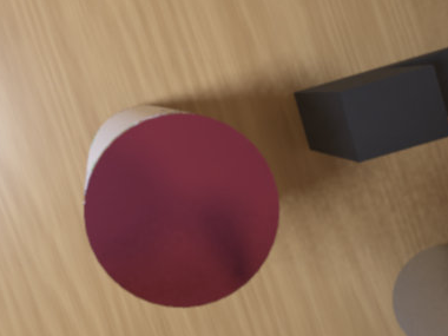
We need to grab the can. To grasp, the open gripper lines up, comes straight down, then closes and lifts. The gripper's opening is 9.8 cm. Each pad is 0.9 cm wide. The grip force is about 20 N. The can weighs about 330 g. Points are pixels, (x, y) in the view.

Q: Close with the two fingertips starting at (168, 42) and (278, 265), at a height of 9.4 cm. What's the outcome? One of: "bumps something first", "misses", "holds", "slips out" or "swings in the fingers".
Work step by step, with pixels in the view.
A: Way in: clear.
The fingers overlap it by 2.8 cm from their tips.
They meet a corner or a slope.
That's too steep for friction to hold.
Answer: slips out
